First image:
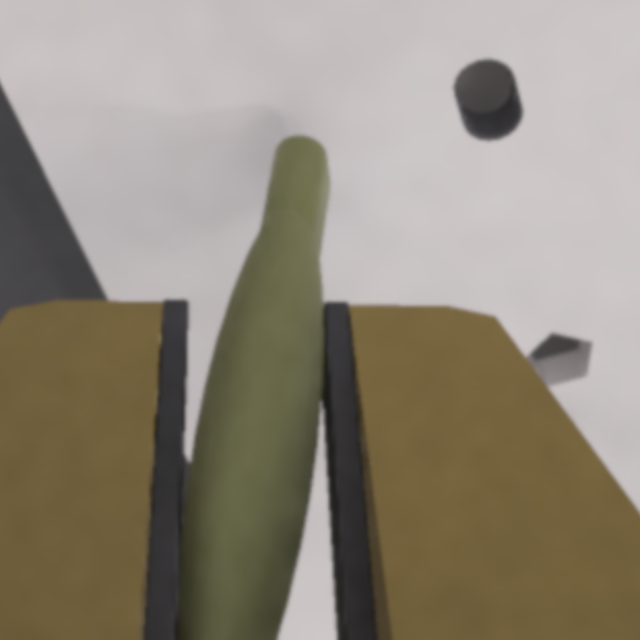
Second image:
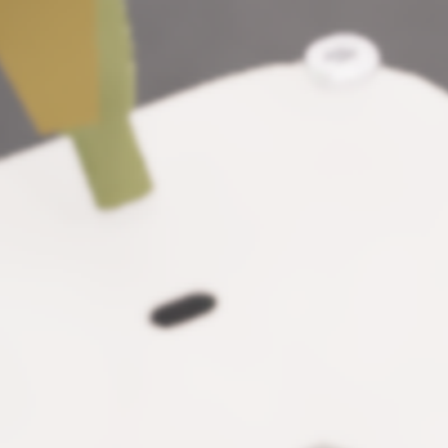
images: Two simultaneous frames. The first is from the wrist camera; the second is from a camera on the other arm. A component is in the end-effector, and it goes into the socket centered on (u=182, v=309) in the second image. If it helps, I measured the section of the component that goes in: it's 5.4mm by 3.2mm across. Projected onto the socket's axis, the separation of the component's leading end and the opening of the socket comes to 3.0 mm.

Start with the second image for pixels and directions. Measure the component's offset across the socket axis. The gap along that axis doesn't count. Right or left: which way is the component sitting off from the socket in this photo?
left
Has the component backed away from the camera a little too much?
Yes
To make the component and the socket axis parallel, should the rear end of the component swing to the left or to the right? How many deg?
9 deg right
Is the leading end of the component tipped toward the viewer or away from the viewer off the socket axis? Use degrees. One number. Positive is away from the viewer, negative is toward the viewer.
-10
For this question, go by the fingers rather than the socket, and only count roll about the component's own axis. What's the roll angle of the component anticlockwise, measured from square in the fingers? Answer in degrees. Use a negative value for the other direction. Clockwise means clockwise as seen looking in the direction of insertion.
10
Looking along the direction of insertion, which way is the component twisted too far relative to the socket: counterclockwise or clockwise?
clockwise
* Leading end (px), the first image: (303,166)
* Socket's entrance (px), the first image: (488,100)
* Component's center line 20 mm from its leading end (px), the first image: (259,427)
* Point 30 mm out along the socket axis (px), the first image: (593,434)
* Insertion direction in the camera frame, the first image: [-0.10, -0.57, 0.81]
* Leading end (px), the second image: (126,198)
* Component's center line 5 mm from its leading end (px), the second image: (106,144)
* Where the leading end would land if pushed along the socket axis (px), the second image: (131,229)
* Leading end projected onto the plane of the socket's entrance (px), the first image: (300,140)
